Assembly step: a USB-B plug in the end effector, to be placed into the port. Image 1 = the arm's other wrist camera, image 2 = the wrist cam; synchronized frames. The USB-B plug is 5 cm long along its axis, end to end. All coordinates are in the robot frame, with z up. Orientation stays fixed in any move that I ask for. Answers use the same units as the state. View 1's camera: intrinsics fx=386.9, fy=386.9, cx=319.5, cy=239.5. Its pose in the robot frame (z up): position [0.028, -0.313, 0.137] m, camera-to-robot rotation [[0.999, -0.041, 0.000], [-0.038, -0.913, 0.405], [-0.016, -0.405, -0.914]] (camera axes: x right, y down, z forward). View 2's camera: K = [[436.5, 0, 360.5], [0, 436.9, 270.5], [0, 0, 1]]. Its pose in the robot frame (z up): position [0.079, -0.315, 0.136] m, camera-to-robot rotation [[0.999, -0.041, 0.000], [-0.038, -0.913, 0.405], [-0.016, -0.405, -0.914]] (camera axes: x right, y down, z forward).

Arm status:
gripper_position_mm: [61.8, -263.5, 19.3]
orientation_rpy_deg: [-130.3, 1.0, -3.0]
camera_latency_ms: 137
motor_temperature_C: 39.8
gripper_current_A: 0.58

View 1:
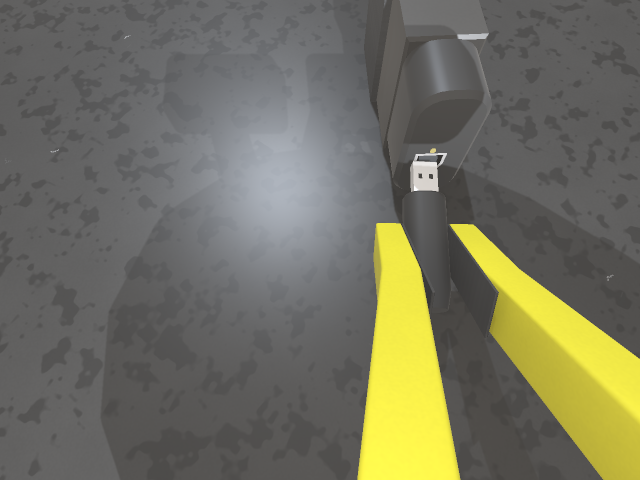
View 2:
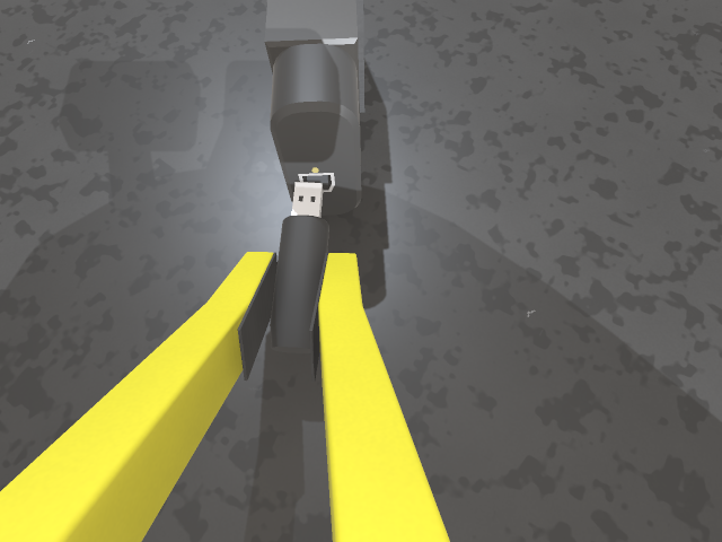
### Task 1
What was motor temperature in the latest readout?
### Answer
39.8 C

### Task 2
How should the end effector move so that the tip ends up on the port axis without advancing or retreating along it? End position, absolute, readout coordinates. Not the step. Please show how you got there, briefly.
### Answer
Now at [61.8, -263.5, 19.3]
Move by [2.3, 0.0, -0.1]
x: 61.8 + 2.3 = 64.1
y: -263.5 + 0.0 = -263.5
z: 19.3 - 0.1 = 19.2
=> [64.1, -263.5, 19.2]
